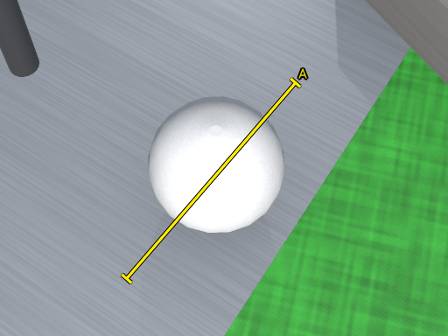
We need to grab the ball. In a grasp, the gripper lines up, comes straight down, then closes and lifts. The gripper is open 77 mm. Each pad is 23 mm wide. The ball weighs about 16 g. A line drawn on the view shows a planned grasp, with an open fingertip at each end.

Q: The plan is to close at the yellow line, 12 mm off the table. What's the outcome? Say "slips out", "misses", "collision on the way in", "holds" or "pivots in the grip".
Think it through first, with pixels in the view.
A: Open fingertips: (126, 278) and (295, 82)
Way in: clear.
The fingers overlap it by 25 mm from their tips.
Width at the pads: 36 mm
Once gripped, the pads press on it head-on.
Weight: about 16 g
Center of mass: (216, 164), 0 mm horizontally from the middle of where it's gripped
The pads can hold that.
Answer: holds
